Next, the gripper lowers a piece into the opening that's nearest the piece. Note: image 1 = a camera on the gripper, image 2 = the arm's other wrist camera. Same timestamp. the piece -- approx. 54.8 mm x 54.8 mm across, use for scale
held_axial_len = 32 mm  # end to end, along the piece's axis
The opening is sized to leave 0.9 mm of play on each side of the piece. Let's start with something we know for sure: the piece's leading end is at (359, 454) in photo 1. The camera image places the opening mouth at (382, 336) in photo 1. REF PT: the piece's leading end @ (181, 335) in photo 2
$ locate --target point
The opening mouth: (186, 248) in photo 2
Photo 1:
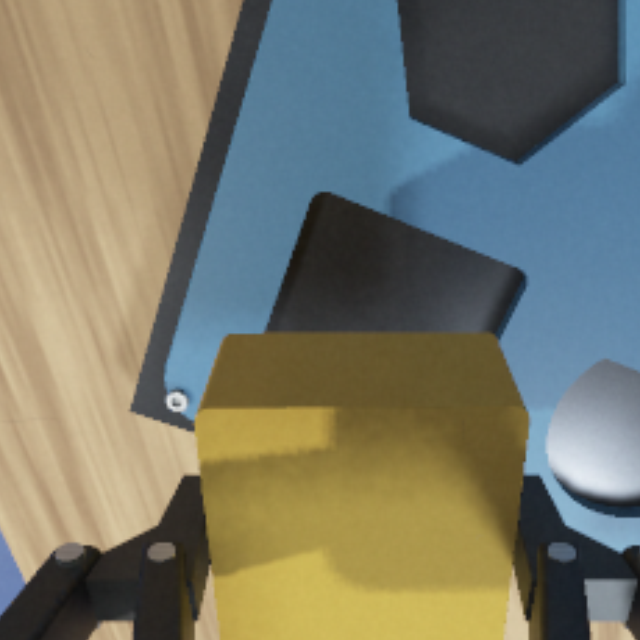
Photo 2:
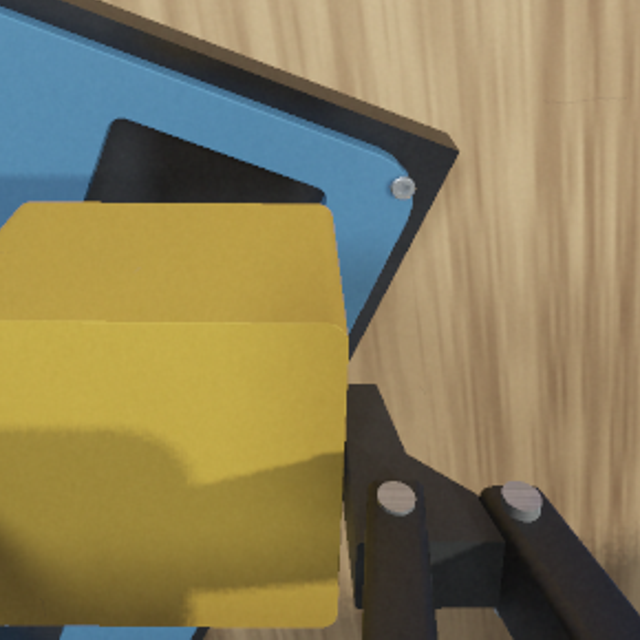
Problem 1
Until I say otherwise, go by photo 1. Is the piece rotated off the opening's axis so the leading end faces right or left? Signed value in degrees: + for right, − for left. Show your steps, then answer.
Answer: Leading end at (359, 454)
30 mm back along its center line: (362, 536)
If it were straight, that would be at (359, 535)
The difference has a component of 2.5 px right
At about 5.53 px/mm, that's 2.5 / 5.53 = 0.5 mm
Its back end leans asin(0.5 / 30) = 1° that way, so its leading end points left
So: -1
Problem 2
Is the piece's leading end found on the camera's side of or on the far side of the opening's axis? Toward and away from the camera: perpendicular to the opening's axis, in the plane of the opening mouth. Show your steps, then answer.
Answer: Photo 1: leading end at (359, 454), opening at (382, 336)
Photo 2: leading end at (181, 335), opening at (186, 248)
Let g be the gap along the axis, d the offset away from photo 1's camera, and s the offset to the right in photo 1
s ≈ -6.0 mm
In photo 1 it looks 24.4 mm out along the axis: 0.36 g + 0.93 d + 0.04 s = 24.4
In photo 2 it looks 15.5 mm out along the axis: 0.53 g - 0.81 d + 0.25 s = 15.5
Solving: g = 45.6 mm, d = 8.8 mm
So: far side
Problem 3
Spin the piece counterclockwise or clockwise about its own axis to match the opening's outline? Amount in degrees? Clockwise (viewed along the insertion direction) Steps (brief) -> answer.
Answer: Across its leading end, its midline runs from (230, 455) to (488, 453)
Matched to the opening, that would run from (235, 412) to (476, 492)
So it's rolled about 22° counterclockwise
So: clockwise, 22°
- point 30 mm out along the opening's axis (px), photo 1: (385, 385)
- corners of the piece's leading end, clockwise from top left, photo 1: (219, 333), (499, 331), (478, 556), (240, 558)
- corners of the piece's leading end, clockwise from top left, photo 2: (14, 201), (333, 203), (325, 452), (50, 449)
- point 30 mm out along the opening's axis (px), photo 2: (167, 324)
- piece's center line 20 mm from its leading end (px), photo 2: (160, 419)
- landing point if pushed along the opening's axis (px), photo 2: (207, 217)
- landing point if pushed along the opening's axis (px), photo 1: (360, 368)
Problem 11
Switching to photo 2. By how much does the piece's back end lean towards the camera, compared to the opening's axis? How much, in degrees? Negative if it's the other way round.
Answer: 0
